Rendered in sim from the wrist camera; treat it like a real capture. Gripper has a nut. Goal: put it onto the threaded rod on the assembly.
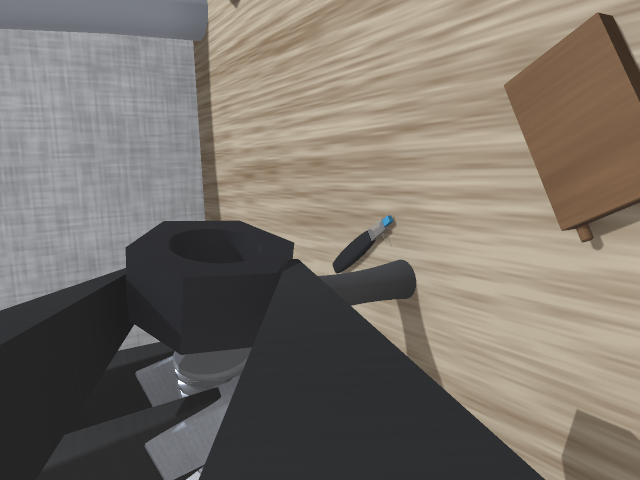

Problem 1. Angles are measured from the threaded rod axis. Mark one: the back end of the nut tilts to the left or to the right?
right

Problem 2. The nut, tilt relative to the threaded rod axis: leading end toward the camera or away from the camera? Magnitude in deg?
toward, 2 degrees

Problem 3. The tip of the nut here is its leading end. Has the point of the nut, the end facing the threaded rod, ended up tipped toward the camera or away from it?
Toward the camera

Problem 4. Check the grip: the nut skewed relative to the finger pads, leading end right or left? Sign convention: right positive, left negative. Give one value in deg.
-10

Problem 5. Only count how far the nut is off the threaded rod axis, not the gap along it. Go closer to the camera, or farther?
Closer.

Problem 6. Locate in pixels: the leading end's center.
x=211, y=313

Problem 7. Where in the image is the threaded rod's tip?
x=213, y=349

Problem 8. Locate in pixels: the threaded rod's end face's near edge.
x=217, y=373

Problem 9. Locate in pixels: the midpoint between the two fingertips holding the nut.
x=217, y=280

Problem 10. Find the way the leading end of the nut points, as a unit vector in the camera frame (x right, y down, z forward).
[-0.12, 0.93, 0.34]

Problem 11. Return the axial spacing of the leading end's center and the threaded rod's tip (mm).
10.9 mm

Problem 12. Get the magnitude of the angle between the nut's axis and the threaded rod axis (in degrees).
11 degrees
